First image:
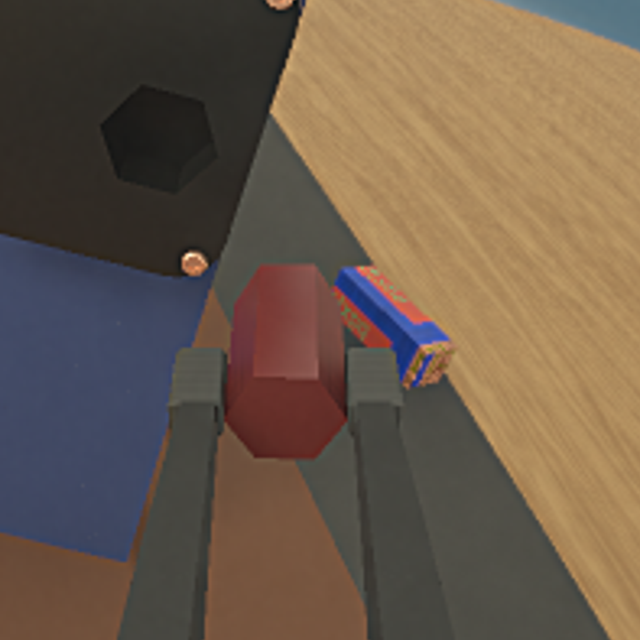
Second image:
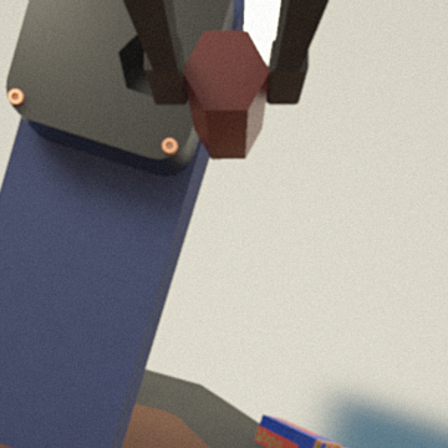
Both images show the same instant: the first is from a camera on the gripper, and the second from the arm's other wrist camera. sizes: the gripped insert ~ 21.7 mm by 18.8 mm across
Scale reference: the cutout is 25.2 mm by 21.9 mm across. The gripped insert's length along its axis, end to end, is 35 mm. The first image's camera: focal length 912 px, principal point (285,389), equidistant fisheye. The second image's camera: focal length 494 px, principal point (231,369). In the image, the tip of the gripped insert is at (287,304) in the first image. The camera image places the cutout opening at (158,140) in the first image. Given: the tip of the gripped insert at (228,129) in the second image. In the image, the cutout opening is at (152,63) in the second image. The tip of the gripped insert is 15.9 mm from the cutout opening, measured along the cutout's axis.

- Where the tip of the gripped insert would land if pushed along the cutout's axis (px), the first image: (288,264)
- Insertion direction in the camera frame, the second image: [0.00, -0.05, 1.00]
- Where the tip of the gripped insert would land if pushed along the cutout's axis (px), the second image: (228,149)
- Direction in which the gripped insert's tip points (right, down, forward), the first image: [0.01, -0.64, 0.77]
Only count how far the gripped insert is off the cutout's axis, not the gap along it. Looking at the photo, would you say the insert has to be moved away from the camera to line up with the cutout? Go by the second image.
Yes
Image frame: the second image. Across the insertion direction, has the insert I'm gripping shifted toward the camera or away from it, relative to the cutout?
It has shifted toward the camera.
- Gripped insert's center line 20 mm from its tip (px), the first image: (286,365)
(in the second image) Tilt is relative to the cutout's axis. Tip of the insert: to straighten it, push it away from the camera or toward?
Toward
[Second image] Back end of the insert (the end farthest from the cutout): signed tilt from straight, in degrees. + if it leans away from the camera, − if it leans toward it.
-2°
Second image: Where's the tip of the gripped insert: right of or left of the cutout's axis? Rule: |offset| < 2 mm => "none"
Right
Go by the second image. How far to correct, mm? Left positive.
21 mm
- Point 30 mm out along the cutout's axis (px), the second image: (136,3)
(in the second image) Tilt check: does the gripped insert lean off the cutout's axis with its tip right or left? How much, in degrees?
1 degree right
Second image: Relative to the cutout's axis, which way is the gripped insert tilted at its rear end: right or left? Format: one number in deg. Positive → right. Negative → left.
-1
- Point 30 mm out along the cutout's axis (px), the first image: (137,206)
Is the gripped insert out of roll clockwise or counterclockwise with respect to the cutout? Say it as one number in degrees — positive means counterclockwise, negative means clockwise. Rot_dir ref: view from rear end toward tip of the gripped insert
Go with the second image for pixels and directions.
+18
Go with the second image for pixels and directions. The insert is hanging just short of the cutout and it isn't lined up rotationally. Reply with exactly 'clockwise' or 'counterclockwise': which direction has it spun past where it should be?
counterclockwise
